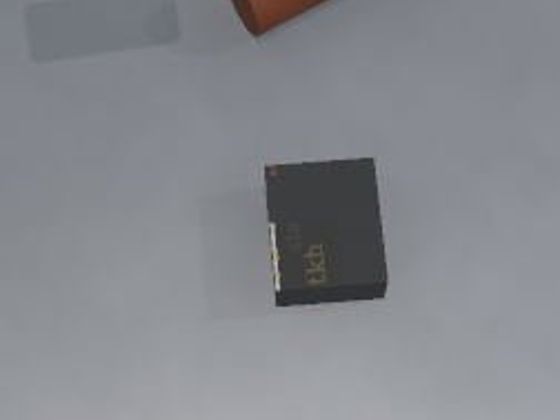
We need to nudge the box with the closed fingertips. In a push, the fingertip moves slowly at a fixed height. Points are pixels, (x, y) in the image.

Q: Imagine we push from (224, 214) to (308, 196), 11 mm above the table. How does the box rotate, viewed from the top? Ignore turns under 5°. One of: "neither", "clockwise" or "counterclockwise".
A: clockwise
